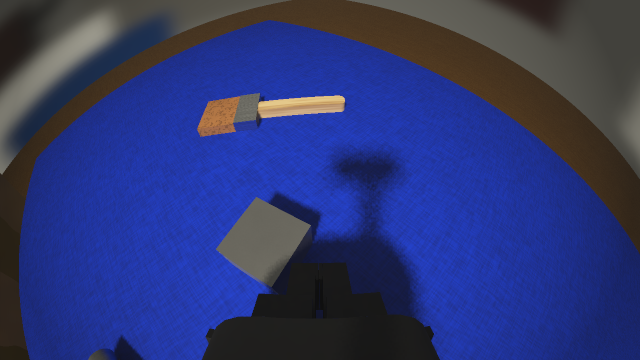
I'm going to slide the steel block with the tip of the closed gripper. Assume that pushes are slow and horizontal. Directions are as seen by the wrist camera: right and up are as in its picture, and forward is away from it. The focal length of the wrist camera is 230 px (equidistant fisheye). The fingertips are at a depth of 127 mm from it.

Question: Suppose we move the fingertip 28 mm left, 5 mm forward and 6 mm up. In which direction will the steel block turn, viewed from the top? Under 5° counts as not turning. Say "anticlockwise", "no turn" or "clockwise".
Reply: clockwise

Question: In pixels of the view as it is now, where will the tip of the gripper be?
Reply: (272, 265)

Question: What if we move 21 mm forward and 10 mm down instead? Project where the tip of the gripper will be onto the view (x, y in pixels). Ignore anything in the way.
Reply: (319, 278)

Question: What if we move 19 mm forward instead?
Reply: (319, 267)

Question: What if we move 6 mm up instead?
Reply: (319, 269)

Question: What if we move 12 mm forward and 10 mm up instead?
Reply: (319, 256)

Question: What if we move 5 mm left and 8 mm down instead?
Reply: (310, 289)

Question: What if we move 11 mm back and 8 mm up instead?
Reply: (318, 273)

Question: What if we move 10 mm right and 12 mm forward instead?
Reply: (334, 271)
